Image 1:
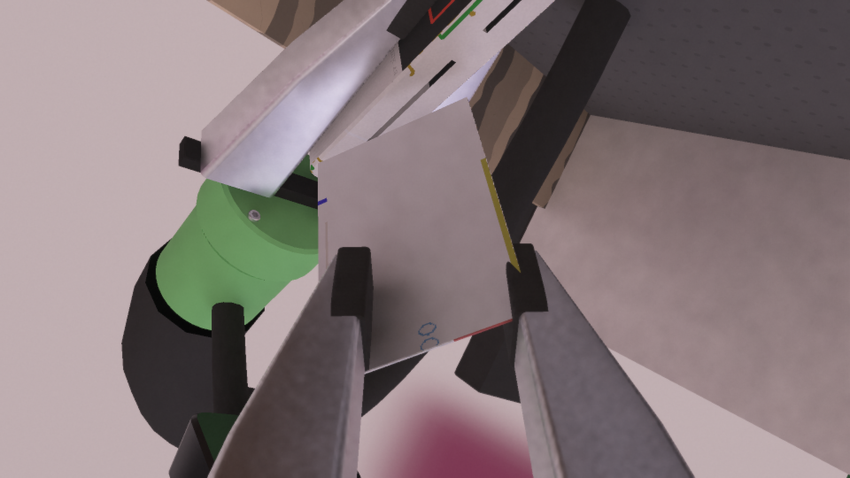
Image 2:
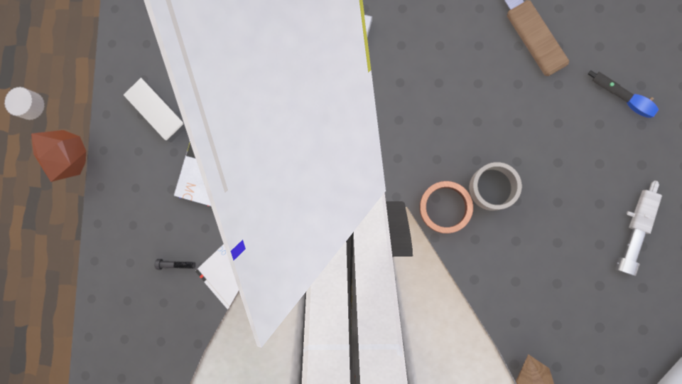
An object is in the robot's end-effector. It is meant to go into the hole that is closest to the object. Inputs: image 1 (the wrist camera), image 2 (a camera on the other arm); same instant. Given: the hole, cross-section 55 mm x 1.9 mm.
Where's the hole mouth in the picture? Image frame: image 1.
(399, 113)
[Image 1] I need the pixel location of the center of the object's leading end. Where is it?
(390, 131)
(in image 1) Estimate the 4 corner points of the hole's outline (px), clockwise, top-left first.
(351, 155), (450, 60), (455, 63), (355, 157)
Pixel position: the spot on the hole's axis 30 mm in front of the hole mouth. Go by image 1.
(409, 185)
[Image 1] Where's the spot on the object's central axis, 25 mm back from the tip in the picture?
(397, 181)
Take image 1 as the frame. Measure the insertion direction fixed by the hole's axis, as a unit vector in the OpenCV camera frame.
[-0.13, -0.85, 0.50]
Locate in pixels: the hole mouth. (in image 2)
(351, 279)
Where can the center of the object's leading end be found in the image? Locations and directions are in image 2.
(333, 255)
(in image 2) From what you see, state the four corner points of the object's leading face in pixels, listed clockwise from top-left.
(380, 193), (383, 194), (266, 342), (262, 341)
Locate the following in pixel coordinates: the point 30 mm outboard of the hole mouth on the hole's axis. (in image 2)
(354, 176)
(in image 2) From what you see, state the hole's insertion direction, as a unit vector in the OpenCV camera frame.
[-0.01, 0.76, 0.65]
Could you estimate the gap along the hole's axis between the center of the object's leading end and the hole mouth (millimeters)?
9.2
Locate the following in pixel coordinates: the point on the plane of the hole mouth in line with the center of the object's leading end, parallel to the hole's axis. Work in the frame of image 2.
(333, 283)
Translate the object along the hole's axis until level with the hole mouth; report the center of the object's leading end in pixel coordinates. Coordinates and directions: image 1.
(388, 110)
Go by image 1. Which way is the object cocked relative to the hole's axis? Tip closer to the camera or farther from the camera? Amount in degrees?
14 degrees farther
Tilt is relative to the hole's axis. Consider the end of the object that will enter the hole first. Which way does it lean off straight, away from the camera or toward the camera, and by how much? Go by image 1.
Away from the camera, 14°
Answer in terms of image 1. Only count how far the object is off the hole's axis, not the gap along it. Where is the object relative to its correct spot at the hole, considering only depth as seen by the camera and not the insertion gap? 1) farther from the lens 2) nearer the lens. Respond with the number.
2
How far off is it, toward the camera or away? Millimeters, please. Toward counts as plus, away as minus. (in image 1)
+2.1 mm
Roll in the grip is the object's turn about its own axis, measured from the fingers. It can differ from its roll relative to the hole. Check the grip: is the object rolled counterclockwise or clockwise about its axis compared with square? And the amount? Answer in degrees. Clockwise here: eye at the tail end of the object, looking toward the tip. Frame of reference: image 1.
23 degrees counterclockwise
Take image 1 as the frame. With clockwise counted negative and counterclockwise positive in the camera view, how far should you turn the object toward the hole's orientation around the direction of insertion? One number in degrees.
+28°
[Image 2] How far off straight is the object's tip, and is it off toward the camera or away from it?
10°, toward the camera
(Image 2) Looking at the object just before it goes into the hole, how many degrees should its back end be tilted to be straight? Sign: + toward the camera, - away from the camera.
+10°
